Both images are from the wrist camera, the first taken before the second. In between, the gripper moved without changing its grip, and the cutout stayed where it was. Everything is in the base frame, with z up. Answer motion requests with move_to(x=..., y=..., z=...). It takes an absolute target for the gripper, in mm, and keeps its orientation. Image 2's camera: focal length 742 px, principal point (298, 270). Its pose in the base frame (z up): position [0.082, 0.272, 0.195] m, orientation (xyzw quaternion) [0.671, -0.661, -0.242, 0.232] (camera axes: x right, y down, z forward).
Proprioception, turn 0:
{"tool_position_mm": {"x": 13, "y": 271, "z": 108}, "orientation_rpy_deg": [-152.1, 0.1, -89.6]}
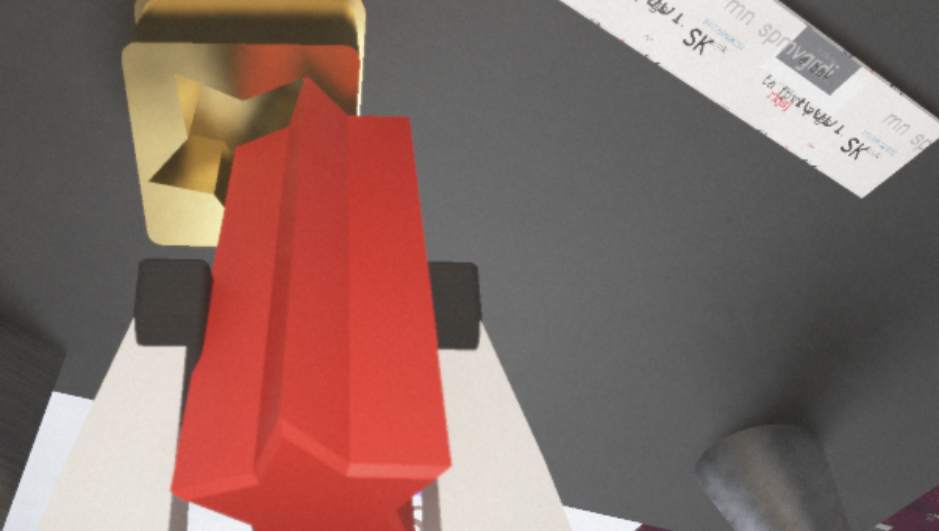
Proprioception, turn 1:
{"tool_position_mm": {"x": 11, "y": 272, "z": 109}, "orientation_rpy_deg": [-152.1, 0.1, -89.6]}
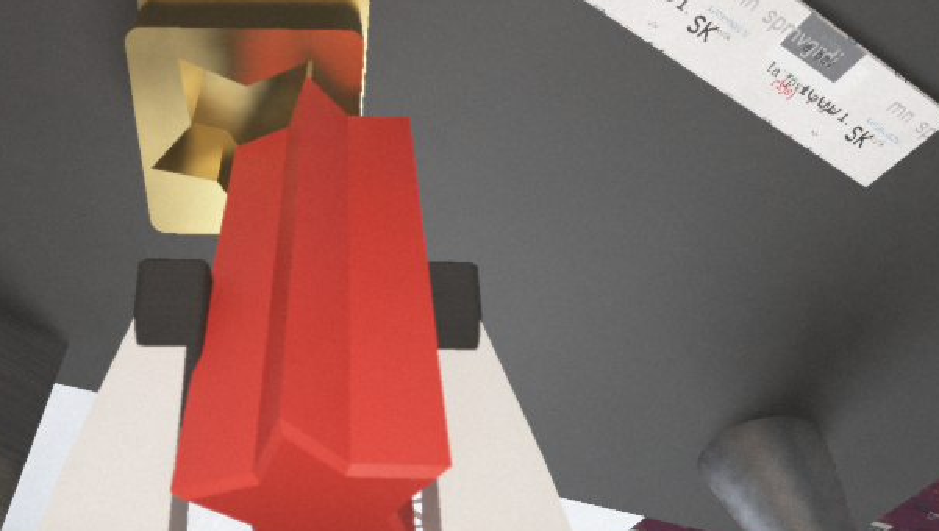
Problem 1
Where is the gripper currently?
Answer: {"x": 11, "y": 272, "z": 109}

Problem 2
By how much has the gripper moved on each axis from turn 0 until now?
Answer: {"x": -2, "y": 1, "z": 1}

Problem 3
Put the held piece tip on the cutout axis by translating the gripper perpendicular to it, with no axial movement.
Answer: move_to(x=11, y=287, z=109)

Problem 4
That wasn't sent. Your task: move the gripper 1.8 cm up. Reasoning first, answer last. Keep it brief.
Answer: Now at {"x": 11, "y": 272, "z": 109}
Move by {"x": 0, "y": 0, "z": 18}
x: 11 + 0 = 11
y: 272 + 0 = 272
z: 109 + 18 = 127
Answer: move_to(x=11, y=272, z=127)

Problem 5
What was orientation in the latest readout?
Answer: [-152.1, 0.1, -89.6]
